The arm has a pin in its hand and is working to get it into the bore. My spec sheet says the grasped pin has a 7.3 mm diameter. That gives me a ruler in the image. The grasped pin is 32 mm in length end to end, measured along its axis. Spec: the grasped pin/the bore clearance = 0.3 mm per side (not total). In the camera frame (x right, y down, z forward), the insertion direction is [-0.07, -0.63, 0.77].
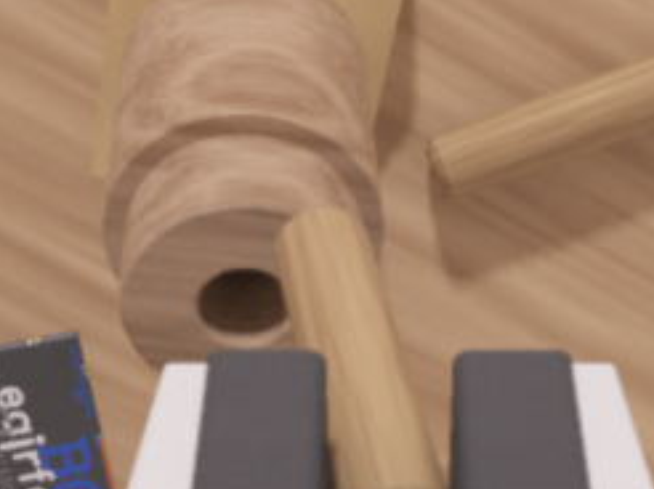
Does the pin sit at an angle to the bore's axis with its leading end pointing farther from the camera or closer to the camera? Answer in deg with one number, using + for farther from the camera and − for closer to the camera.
0
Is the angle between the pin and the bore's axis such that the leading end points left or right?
Left
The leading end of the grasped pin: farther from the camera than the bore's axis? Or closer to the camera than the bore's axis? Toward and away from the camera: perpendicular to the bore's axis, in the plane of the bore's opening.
Closer
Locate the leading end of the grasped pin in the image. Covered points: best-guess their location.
(320,241)
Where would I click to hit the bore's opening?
(244,308)
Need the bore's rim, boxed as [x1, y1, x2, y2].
[197, 270, 291, 344]
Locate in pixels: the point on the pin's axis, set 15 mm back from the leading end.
(353,363)
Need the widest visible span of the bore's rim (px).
95
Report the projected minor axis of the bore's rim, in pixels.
74
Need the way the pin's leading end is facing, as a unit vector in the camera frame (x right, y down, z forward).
[-0.18, -0.62, 0.76]
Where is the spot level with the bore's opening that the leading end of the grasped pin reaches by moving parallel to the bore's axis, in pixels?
(317,204)
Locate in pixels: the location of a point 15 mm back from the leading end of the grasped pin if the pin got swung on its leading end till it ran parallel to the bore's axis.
(328,366)
